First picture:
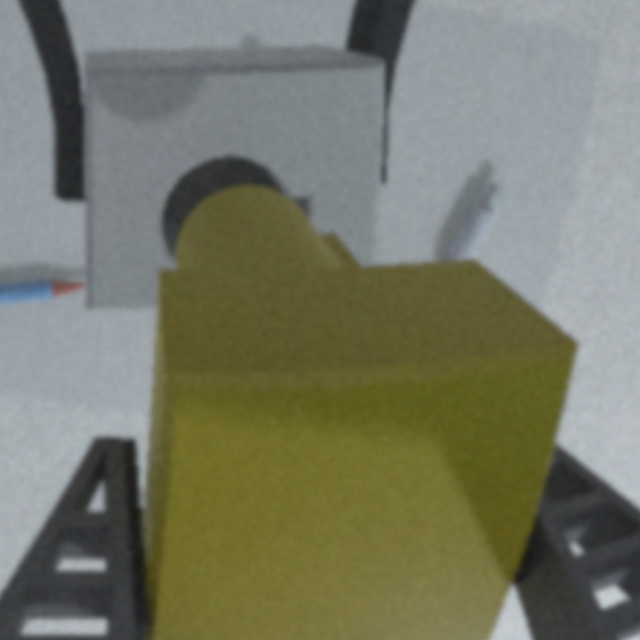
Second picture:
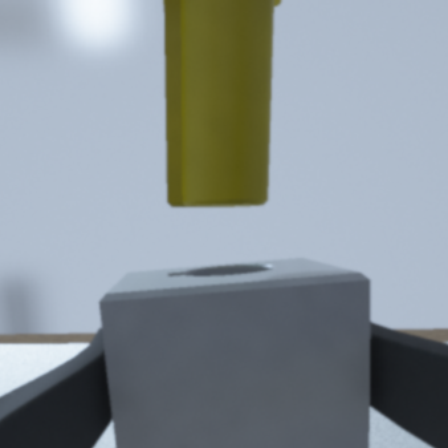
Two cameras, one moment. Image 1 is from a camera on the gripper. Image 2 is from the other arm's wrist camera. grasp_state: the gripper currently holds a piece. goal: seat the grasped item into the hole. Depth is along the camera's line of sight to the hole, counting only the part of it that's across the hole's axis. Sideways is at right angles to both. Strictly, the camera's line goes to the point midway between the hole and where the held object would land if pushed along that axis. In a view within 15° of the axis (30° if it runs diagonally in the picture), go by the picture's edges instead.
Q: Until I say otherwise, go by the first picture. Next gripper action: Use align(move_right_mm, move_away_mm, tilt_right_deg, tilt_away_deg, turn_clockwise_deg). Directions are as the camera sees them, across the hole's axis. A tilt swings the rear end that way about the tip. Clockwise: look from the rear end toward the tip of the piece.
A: align(0.1, -0.2, 3, 2, -2)
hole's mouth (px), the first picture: [226, 220]
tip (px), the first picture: [244, 249]
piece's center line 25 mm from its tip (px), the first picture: [264, 300]
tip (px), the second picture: [224, 206]
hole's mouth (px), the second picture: [227, 269]
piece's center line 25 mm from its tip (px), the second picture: [225, 113]
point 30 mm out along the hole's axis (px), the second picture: [221, 164]
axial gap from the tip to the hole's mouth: 19 mm
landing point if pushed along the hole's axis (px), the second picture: [227, 269]
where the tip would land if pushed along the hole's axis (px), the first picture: [226, 220]
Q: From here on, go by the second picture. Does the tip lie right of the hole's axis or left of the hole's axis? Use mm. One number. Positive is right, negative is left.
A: 0
